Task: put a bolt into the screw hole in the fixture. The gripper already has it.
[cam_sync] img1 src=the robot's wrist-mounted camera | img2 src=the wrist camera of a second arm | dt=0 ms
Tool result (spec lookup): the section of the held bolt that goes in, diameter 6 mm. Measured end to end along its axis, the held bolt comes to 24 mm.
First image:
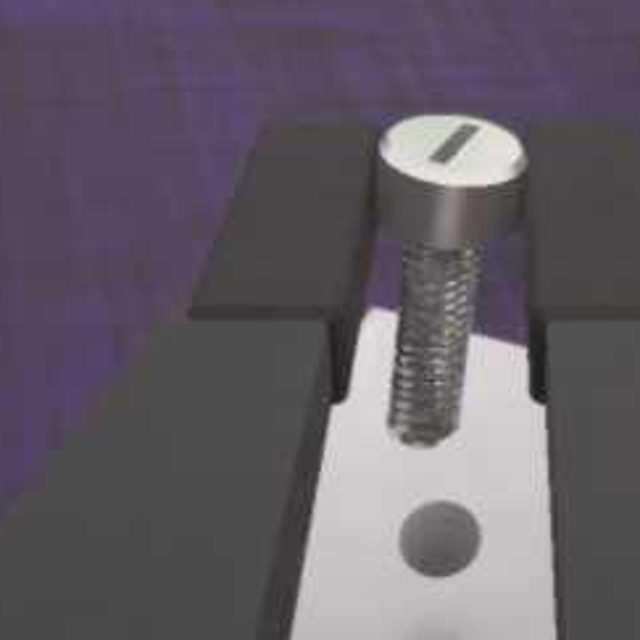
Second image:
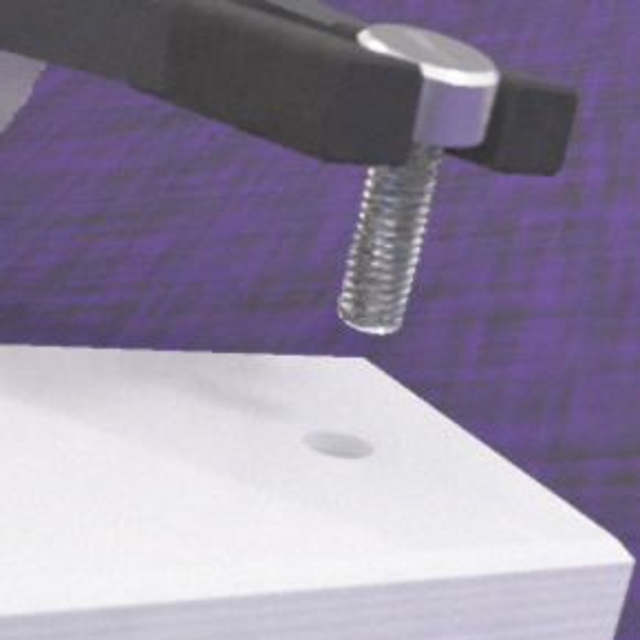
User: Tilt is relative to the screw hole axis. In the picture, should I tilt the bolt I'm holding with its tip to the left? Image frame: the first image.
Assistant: No
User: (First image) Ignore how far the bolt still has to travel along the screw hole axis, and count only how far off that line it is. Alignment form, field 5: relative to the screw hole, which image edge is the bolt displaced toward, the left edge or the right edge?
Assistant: Left edge
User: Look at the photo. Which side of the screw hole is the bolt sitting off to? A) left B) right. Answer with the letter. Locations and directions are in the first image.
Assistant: A
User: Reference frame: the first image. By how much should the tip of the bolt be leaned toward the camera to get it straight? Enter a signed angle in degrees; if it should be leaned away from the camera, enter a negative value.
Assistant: -8.9°
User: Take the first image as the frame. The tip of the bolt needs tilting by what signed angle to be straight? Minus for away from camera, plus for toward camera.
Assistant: -8.9°
